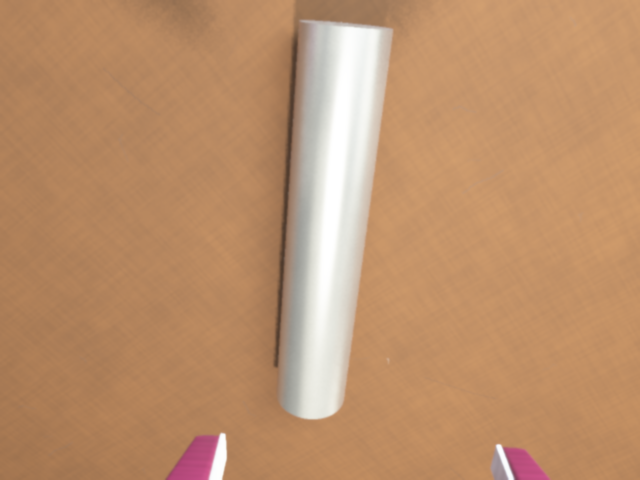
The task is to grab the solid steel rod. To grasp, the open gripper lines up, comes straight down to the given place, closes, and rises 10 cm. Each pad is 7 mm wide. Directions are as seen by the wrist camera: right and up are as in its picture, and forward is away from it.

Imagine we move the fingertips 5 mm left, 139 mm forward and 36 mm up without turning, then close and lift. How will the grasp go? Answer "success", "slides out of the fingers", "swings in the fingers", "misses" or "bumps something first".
slides out of the fingers

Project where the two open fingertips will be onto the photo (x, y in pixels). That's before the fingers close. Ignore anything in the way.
[269, 251] and [383, 256]

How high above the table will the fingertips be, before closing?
32 mm
